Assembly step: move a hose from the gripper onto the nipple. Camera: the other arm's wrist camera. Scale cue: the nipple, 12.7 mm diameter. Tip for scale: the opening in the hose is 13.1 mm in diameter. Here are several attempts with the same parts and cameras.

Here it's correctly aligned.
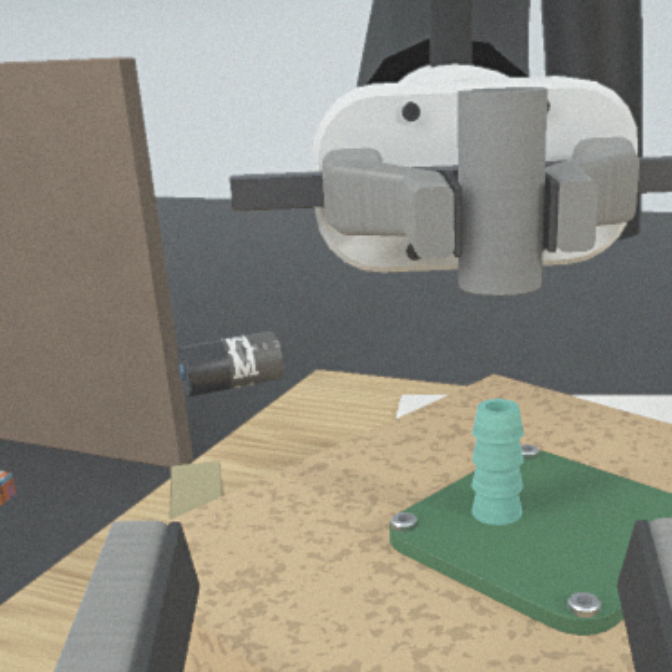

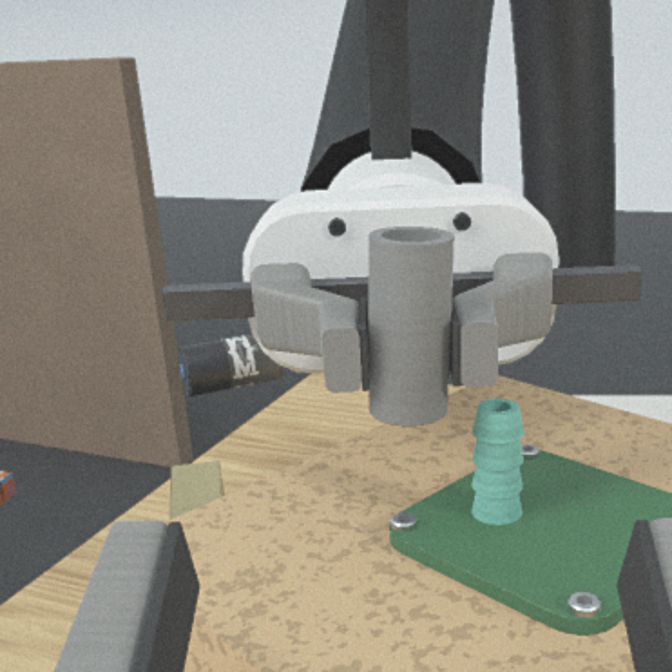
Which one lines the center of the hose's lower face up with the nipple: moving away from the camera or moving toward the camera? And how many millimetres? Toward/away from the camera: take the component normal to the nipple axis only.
5 mm away
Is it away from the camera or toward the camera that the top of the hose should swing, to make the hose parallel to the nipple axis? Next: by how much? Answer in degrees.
1 degree away
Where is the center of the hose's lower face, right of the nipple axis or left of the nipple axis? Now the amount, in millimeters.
21 mm left
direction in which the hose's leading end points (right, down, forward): [-0.01, 0.91, 0.41]
